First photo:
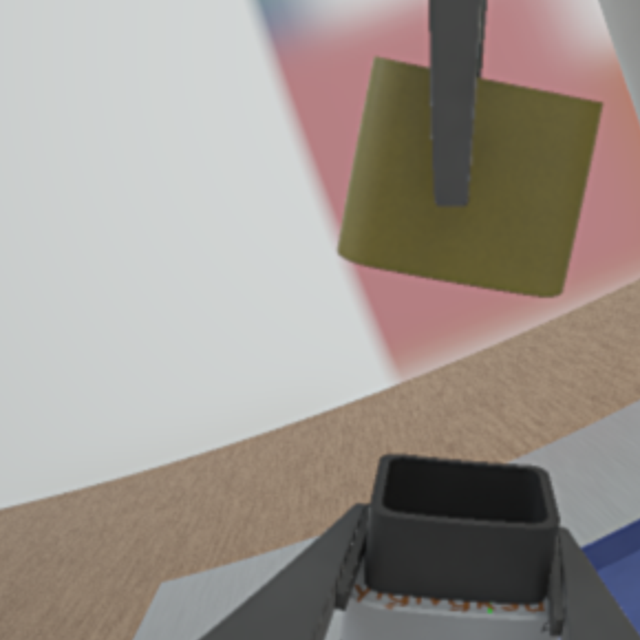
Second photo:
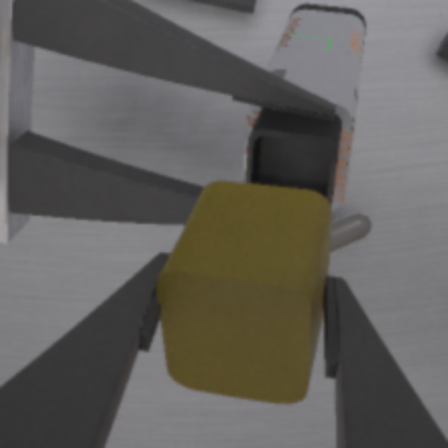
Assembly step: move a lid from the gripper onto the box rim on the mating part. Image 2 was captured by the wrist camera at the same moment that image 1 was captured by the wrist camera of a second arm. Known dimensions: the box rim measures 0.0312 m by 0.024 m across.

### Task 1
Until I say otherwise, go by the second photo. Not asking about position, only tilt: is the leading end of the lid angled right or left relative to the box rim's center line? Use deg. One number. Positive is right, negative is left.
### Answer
1

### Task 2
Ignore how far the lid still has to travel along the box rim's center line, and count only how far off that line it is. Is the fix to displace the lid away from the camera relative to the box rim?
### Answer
Yes

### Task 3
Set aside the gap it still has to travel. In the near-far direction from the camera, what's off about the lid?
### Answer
It's too near the camera.

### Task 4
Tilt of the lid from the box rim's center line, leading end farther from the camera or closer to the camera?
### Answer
Closer

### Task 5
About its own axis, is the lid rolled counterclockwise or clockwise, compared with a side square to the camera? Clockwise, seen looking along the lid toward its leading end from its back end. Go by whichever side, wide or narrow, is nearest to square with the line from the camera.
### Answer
Counterclockwise

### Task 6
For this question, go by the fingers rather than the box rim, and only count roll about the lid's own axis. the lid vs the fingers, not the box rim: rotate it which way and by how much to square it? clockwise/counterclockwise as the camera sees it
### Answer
clockwise, 7°

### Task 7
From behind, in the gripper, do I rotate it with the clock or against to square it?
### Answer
with

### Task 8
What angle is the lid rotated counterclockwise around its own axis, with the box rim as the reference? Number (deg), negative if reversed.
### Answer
4

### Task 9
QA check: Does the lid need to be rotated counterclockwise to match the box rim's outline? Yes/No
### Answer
No
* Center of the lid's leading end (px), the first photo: [448, 260]
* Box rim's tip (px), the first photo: [464, 489]
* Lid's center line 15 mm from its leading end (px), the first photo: [466, 170]
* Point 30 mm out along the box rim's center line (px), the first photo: [484, 330]
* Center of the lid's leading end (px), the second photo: [266, 247]
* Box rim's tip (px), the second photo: [289, 183]
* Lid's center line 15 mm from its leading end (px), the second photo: [251, 292]
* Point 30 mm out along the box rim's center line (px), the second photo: [271, 244]
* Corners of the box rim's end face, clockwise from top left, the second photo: [249, 127], [339, 139], [327, 234], [241, 222]
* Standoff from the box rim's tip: 41.3 mm
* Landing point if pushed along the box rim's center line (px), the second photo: [291, 161]
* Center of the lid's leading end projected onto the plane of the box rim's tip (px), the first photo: [423, 485]

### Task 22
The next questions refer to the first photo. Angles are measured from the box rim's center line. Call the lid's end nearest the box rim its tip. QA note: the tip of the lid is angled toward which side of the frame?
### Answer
Left

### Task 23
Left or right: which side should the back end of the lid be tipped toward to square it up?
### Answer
Left
